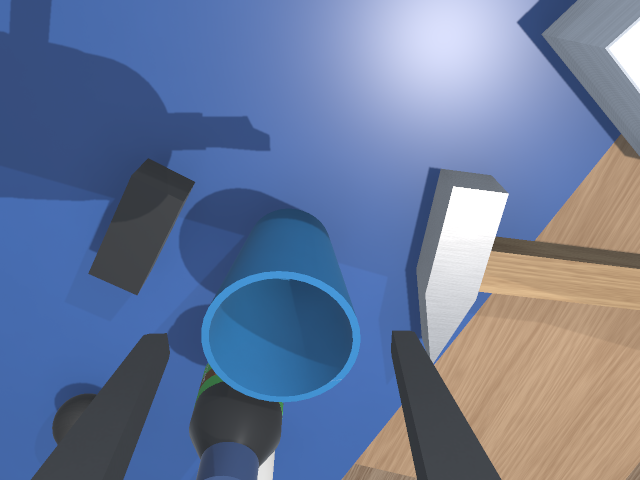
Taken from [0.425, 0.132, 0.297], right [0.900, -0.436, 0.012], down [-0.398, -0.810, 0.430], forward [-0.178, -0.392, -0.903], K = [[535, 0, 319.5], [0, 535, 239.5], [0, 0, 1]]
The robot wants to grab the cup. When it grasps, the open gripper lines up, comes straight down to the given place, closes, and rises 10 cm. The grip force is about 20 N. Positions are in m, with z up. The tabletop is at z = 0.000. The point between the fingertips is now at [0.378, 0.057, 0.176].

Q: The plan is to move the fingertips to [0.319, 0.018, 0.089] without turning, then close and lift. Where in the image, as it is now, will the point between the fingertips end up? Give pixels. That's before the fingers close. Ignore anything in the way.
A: [215, 337]

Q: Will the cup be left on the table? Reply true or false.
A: false

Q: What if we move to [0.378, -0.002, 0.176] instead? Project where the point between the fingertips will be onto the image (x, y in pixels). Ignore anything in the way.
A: [366, 477]

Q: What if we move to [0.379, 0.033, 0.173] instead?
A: [318, 393]

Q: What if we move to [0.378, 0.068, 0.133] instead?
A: [272, 241]

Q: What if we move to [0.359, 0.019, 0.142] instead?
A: [285, 382]
